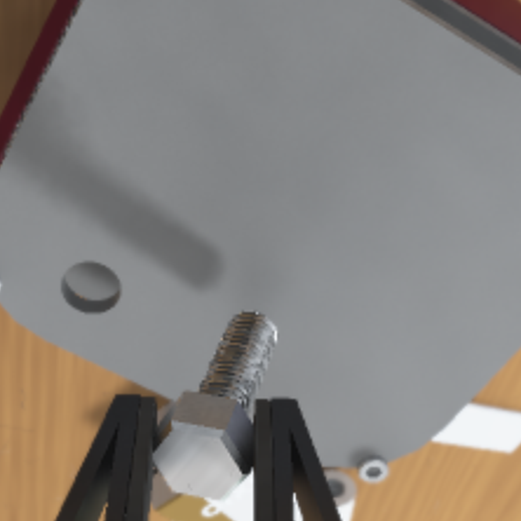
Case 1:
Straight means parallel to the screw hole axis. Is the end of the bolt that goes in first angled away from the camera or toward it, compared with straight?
toward

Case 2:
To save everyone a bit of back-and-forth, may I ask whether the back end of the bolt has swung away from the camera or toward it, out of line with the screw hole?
Away

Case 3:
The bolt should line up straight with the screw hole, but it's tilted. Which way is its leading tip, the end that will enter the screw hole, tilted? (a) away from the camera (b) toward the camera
b

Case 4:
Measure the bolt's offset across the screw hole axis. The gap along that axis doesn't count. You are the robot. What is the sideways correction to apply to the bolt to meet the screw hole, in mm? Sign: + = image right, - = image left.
-26 mm

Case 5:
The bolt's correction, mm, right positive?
-26 mm

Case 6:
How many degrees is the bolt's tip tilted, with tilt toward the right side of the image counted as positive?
14°

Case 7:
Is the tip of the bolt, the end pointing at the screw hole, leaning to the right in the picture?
Yes
